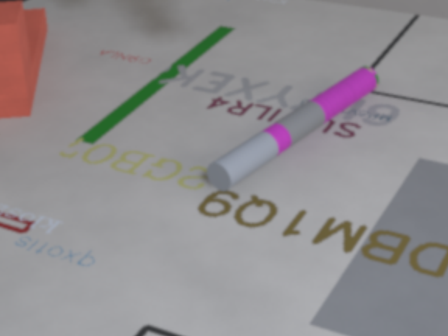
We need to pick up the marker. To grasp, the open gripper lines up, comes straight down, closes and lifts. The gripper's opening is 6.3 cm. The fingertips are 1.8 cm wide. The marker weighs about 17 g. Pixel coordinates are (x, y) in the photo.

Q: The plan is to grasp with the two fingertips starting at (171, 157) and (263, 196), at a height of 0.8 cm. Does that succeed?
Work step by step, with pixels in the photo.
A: Way in: clear.
The fingers overlap it by 0.8 cm from their tips.
Width at the pads: 1.5 cm
Once gripped, the pads press on it about 5° from head-on.
Weight: about 17 g
Center of mass: (298, 123), 6.7 cm horizontally from the middle of where it's gripped
The pads can hold that.
Answer: Yes
